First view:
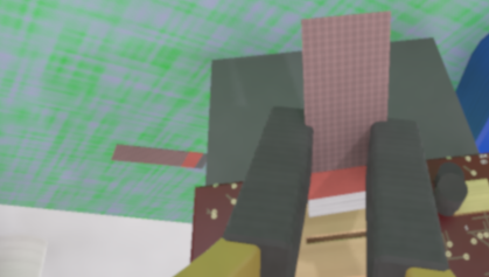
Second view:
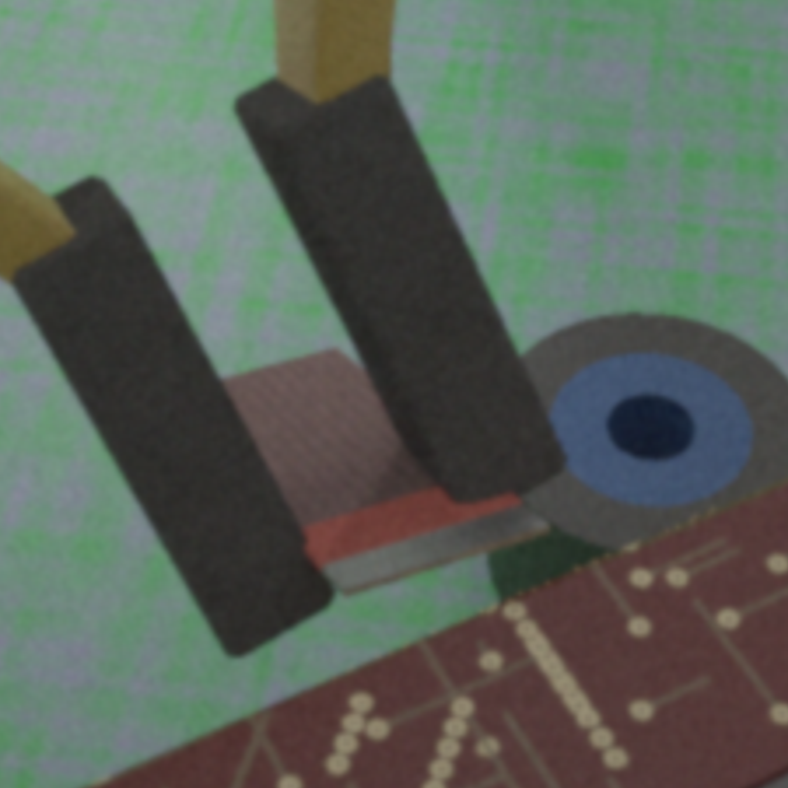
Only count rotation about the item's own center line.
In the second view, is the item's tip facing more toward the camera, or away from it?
Toward

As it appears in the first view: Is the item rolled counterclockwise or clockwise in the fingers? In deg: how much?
Counterclockwise, 17°

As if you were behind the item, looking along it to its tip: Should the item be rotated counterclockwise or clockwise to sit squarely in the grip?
Clockwise

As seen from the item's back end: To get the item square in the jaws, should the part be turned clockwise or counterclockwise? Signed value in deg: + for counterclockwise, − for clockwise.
-17
